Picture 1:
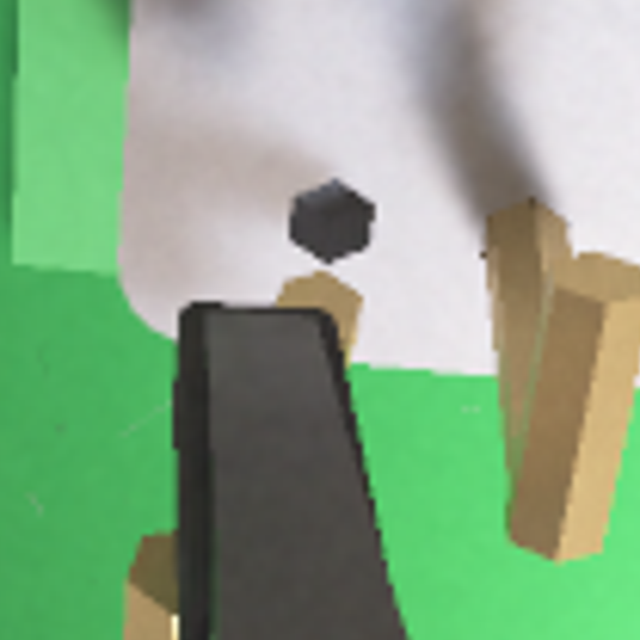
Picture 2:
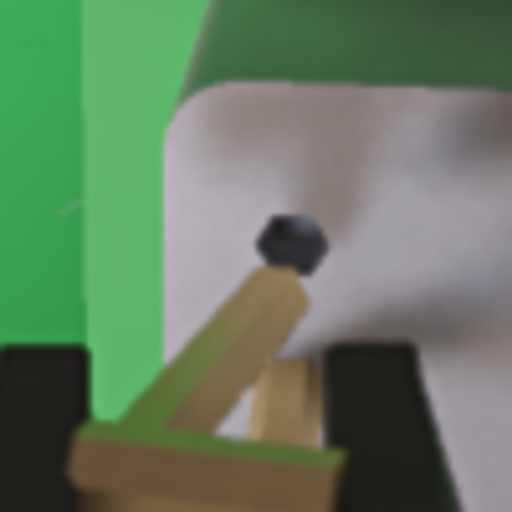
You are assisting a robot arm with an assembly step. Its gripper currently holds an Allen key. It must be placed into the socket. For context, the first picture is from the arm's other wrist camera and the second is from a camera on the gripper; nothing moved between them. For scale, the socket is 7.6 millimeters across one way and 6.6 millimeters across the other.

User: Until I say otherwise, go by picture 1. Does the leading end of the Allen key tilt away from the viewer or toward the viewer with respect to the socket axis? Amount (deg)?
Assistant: Can't tell exactly from this view: probably between 26° toward and 11° away. I'd look again from closer, or from another side.
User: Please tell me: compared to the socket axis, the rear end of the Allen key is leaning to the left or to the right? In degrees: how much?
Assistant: Unclear from this view: somewhere between 18° left and 19° right. I'd look again from closer, or from another side.
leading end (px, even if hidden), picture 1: (322, 303)
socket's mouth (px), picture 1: (331, 222)
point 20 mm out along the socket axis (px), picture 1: (326, 346)
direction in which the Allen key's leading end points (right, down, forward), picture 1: [0.24, -0.63, 0.74]
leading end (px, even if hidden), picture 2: (276, 298)
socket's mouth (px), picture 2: (292, 245)
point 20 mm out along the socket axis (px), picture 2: (278, 342)
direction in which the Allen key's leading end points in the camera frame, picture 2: [0.25, -0.13, 0.96]
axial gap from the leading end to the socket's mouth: 12.3 mm
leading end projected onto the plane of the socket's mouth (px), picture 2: (284, 241)
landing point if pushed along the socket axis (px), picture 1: (325, 230)
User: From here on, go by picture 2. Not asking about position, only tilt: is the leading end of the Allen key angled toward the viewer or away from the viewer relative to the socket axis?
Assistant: away
